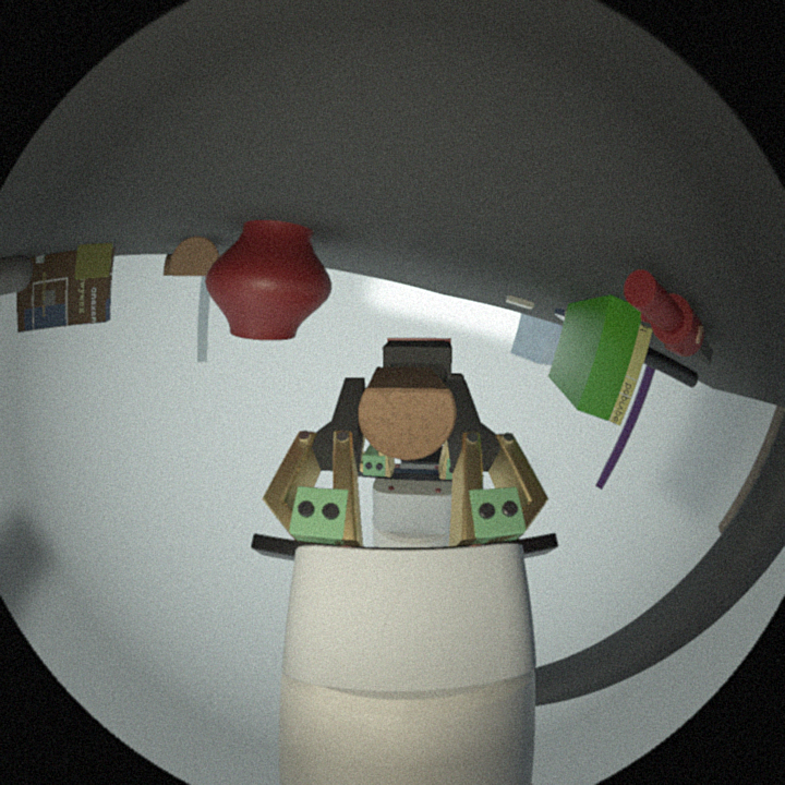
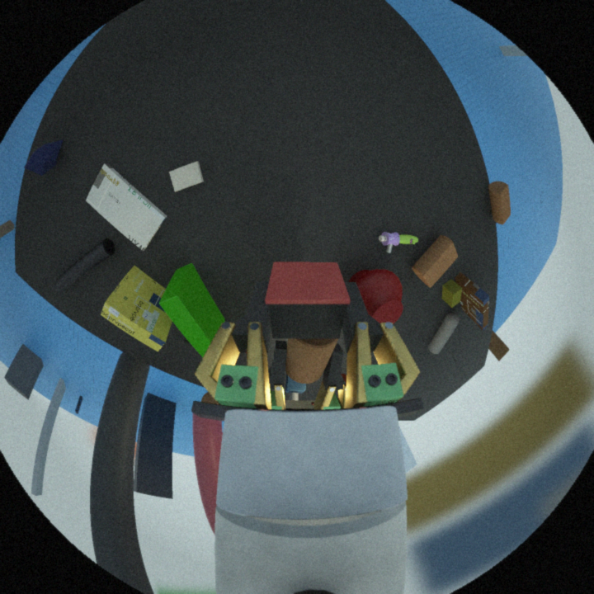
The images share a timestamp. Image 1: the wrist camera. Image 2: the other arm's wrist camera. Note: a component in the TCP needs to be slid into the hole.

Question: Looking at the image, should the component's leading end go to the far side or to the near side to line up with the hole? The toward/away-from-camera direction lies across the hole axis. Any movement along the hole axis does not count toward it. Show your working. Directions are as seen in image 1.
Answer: Image 1: tip at (403, 384), hole at (417, 380)
Image 2: tip at (315, 326), hole at (305, 317)
Let g be the gap along the axis, d the offset away from image 1's camera, and s the offset to the right in image 1
s ≈ -7.9 mm
In image 1 it looks 3.6 mm out along the axis: 0.29 g + 0.95 d + 0.08 s = 3.6
In image 2 it looks 6.5 mm out along the axis: 0.76 g + 0.63 d + 0.17 s = 6.5
Solving: g = 8.9 mm, d = 1.7 mm
Answer: near side
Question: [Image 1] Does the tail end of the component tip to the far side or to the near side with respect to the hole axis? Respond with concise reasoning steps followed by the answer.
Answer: Tip at (403, 384)
50 mm back along its center line: (406, 408)
If it were straight, that would be at (392, 419)
The difference has a component of 13.0 px to the near side
At about 2.11 px/mm, that's 13.0 / 2.11 = 6.2 mm
Its tail end leans asin(6.2 / 50) = 7° that way, so its tip points to the far side
Answer: near side
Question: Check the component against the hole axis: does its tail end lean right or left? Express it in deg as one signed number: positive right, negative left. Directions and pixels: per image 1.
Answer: +6
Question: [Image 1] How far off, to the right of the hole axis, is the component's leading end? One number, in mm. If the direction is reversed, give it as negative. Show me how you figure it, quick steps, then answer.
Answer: Tip at (403, 384), hole at (417, 380)
Gap along the axis ≈ 9.0 mm
Pushed straight in, it lands at (404, 380)
Its miss has a component of 12.5 px left
Scale that way ≈ 1.58 px/mm
Offset = 12.5 / 1.58 = 7.9 mm
Answer: -7.9
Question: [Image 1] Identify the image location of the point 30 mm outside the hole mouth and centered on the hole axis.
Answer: (414, 397)
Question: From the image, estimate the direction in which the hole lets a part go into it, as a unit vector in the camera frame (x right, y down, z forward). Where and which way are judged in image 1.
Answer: [0.13, -0.33, 0.94]
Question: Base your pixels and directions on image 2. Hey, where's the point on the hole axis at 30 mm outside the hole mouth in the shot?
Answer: (304, 344)
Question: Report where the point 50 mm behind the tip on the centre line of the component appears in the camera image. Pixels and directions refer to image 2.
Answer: (305, 360)
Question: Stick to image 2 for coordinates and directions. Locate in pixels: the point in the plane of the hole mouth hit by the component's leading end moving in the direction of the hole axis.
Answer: (316, 317)
